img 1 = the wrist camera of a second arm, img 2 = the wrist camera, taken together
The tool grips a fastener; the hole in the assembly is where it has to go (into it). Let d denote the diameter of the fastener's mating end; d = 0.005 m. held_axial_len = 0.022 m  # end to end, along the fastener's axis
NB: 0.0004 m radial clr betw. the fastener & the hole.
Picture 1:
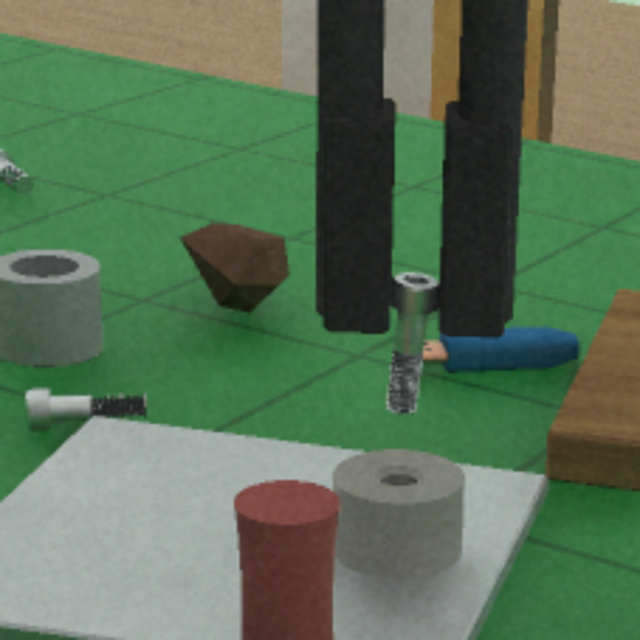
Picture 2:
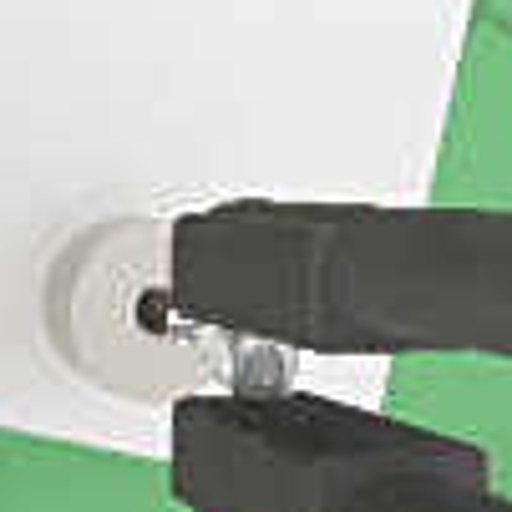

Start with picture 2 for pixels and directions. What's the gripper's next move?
Swing the fastener's tail end 4.9 degrees up in the image, pivoting on its tip. Move the fastener 1 mm farther from the camera. Then guide it straight in.
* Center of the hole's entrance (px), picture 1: (399, 475)
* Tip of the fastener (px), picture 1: (401, 408)
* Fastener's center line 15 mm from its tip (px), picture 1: (411, 321)
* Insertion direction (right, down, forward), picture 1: [-0.07, 0.90, 0.42]
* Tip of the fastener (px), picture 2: (187, 322)
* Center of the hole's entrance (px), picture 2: (161, 311)
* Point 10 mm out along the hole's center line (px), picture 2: (190, 319)
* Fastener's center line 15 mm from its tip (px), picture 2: (237, 350)
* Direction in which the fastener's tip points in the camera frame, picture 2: [-0.33, -0.07, 0.94]
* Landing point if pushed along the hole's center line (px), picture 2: (151, 312)
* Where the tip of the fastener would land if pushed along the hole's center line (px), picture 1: (399, 478)
